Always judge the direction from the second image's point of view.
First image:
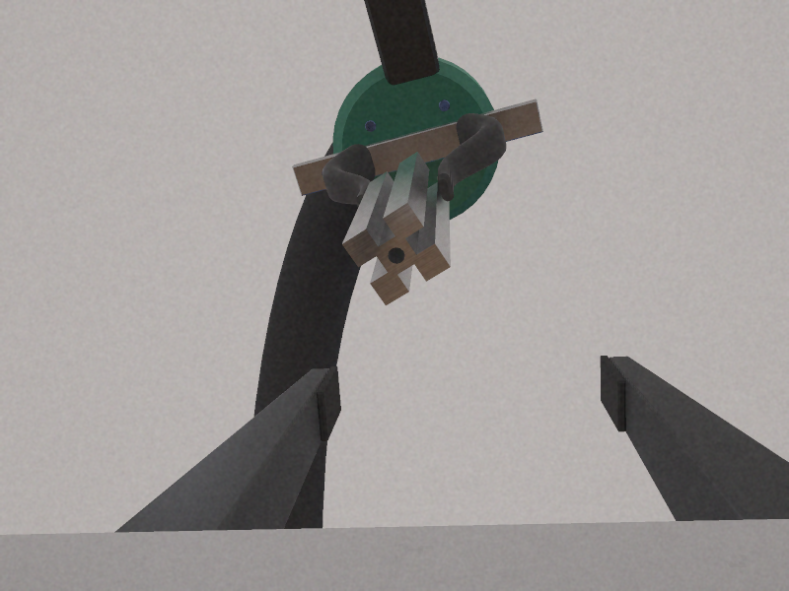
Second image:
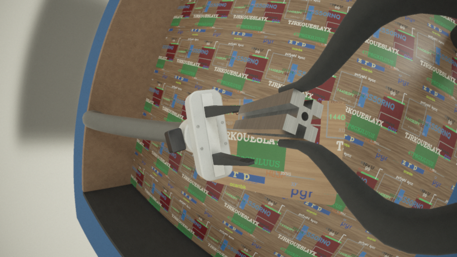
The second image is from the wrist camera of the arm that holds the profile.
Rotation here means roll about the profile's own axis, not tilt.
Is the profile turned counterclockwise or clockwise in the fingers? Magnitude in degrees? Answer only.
Clockwise, 18°
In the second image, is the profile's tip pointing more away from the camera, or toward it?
Away
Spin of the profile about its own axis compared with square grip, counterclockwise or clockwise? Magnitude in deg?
Clockwise, 18°
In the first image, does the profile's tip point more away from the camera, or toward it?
Toward
